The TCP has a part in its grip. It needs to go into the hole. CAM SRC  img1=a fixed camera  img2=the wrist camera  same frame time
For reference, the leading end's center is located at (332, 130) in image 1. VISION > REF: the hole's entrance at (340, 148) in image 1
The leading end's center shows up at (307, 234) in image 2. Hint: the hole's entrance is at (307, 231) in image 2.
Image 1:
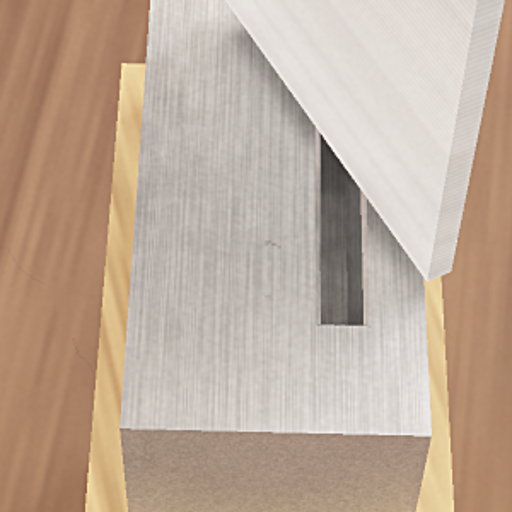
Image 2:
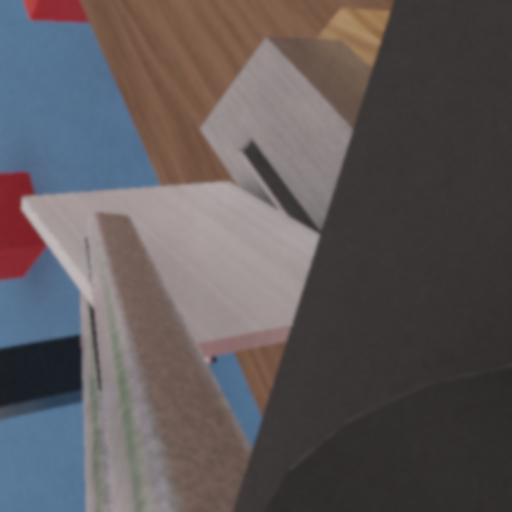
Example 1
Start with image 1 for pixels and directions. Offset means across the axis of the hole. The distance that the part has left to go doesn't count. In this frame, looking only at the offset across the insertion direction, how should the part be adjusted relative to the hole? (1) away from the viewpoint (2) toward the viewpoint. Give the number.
2

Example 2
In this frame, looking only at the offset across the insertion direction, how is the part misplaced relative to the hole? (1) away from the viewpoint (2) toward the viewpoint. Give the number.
1

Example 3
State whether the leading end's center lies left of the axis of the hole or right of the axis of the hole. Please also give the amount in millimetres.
Left, 1.2 mm

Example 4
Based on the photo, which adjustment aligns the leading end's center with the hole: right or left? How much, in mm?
Right, 1.2 mm

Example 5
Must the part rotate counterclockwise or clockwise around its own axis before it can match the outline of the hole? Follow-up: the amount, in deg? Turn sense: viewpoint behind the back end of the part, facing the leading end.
Clockwise, 28 degrees
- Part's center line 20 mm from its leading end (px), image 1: (342, 7)
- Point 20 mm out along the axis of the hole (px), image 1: (351, 28)
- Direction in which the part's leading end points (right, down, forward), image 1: [-0.02, 0.51, 0.86]
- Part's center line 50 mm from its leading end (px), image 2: (121, 256)
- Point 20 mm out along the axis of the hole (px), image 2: (240, 239)
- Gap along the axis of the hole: 2.0 mm
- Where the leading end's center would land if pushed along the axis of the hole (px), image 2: (313, 233)
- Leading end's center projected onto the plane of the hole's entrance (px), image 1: (331, 141)
